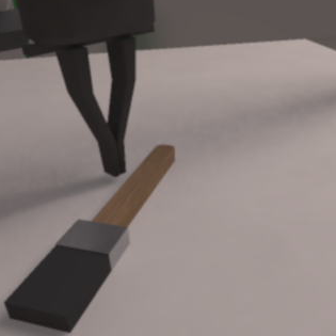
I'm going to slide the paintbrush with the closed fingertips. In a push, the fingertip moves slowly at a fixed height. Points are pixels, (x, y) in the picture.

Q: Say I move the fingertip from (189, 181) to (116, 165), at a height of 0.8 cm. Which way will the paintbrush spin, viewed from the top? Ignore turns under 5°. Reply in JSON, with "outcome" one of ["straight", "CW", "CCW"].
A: {"outcome": "CCW"}
